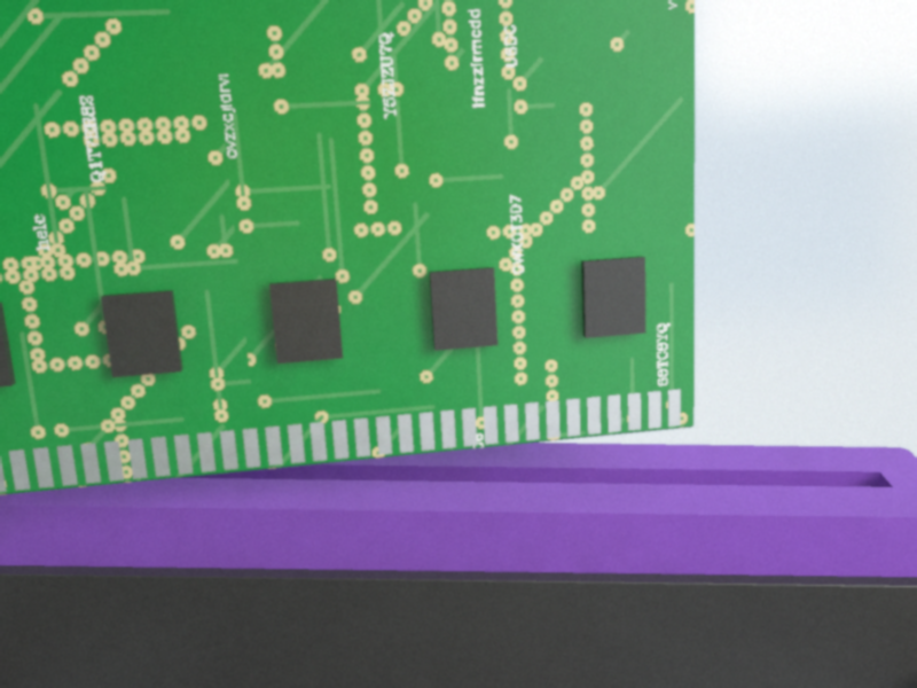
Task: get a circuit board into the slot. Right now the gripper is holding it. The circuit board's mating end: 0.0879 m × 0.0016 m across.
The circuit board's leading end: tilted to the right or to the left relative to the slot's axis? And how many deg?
2° right
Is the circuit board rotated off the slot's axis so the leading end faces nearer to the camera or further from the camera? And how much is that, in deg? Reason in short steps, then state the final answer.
If it were straight, the circuit board would be seen about 60° from end-on
It's seen about 71° from end-on
Its back end leans 71 - 60 = 11° further from the camera, so its leading end points nearer to the camera
=> 11° nearer
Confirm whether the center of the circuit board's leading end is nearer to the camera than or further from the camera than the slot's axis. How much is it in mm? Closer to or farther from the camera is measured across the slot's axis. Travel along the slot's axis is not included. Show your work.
Leading end at [233, 470], slot at [457, 473]
Gap along the axis ≈ 5.6 mm
Pushed straight in, it lands at [238, 521]
Its miss has a component of 33.8 px nearer to the camera
Scale that way ≈ 5.5 px/mm
Offset = 33.8 / 5.5 = 6.1 mm
=> 6.1 mm nearer
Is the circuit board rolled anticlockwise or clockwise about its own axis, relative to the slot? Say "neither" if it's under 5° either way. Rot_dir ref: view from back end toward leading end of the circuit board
anticlockwise
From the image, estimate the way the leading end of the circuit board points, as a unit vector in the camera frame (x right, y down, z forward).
[0.05, 0.98, 0.21]
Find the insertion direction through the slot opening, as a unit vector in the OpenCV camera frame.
[-0.01, 0.92, 0.38]
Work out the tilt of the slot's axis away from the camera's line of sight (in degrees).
59
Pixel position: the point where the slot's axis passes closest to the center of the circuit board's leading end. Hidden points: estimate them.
[457, 426]
